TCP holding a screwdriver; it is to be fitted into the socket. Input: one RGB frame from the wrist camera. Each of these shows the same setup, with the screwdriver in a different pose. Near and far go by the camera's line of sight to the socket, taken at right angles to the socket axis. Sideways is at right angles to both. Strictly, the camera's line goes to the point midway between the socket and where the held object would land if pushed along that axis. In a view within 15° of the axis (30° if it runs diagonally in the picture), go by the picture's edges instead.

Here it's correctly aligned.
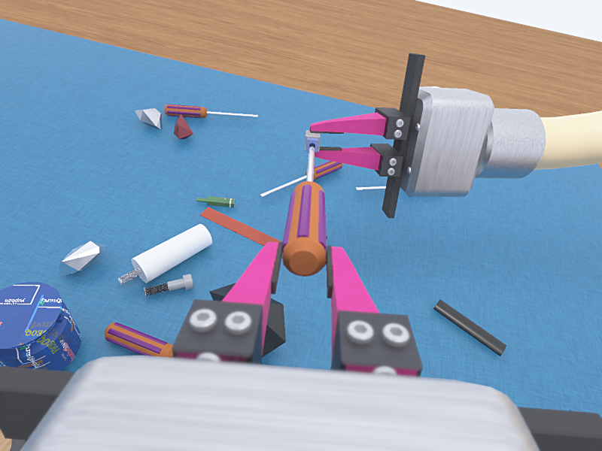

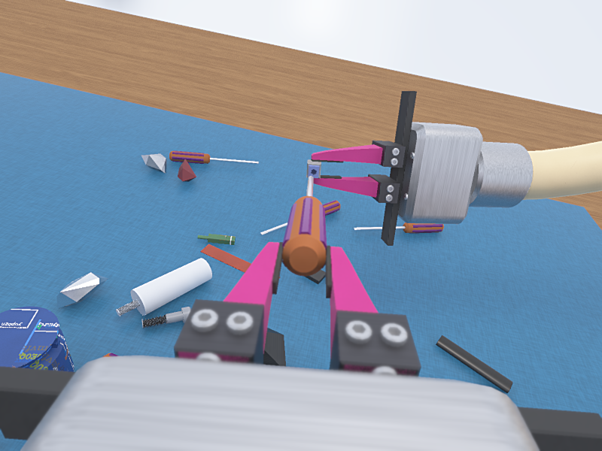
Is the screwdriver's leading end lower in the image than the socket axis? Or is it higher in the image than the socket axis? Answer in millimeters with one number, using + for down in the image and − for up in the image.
+1.6
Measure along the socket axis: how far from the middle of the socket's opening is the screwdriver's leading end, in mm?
Hard to tell when looking along the axis: roughly 10 to 41 mm. A side view would settle it.

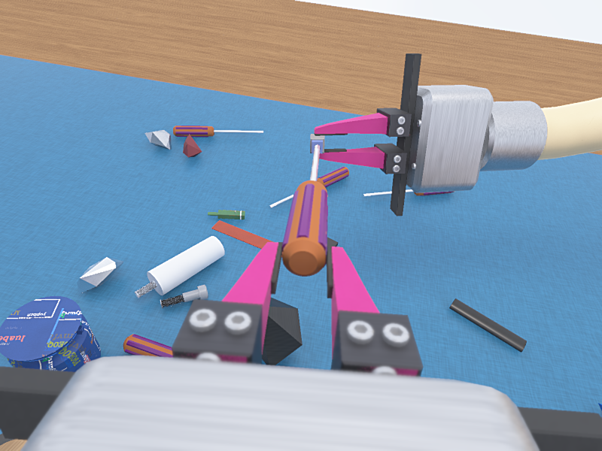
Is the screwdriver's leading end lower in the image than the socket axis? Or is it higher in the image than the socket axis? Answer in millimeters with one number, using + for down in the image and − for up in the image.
-4.1
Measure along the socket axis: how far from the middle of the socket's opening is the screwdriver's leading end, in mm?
Hard to tell when looking along the axis: roughly 10 to 41 mm. A side view would settle it.

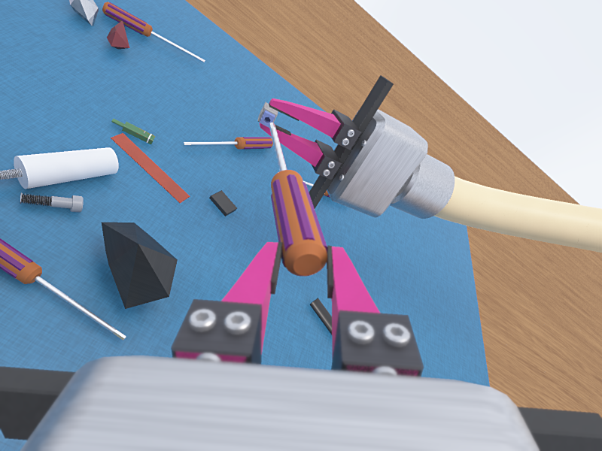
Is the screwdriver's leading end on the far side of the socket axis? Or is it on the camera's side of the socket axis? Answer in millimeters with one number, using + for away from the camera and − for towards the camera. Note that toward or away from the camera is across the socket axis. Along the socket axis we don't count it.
-2.5
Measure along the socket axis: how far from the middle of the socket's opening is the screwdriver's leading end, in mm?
Hard to tell from this far: roughly 14 to 44 mm. A closer look would help.

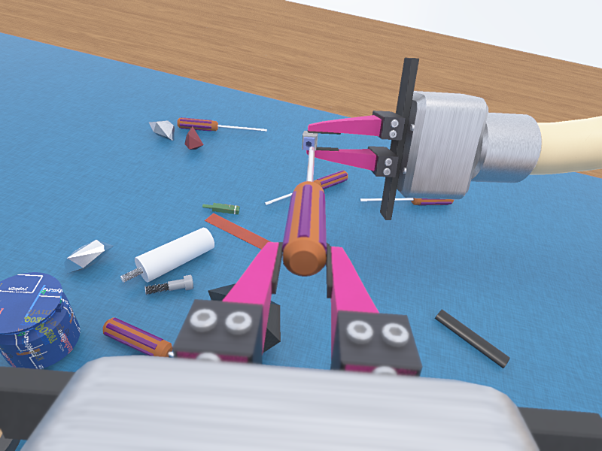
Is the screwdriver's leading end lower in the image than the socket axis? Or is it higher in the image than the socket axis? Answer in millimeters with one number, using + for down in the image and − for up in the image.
-0.1
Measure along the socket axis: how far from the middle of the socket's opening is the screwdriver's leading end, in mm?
Hard to tell when looking along the axis: roughly 11 to 42 mm. A side view would settle it.

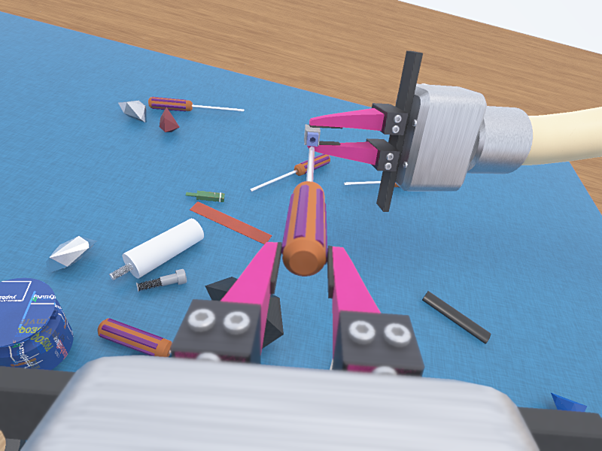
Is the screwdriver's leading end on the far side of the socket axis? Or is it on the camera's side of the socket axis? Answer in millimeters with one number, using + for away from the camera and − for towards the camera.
+2.6
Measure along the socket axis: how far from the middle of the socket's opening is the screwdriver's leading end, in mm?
Hard to tell from this far: roughly 8 to 38 mm. A closer look would help.

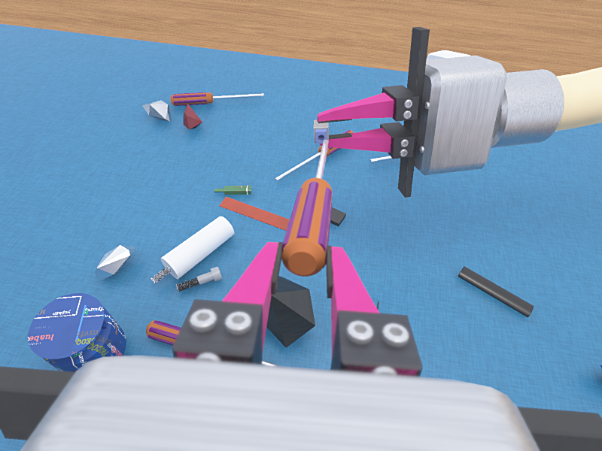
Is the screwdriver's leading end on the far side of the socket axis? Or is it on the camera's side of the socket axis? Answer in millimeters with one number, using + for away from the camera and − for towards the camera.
-0.4
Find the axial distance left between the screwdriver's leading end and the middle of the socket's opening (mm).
10.1 mm

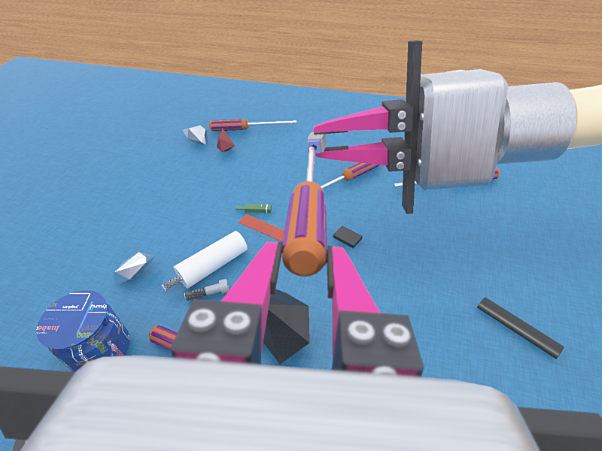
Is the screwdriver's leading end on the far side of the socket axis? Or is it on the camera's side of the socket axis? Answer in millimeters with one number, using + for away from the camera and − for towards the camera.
-1.5
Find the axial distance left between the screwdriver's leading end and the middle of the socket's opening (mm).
9.1 mm
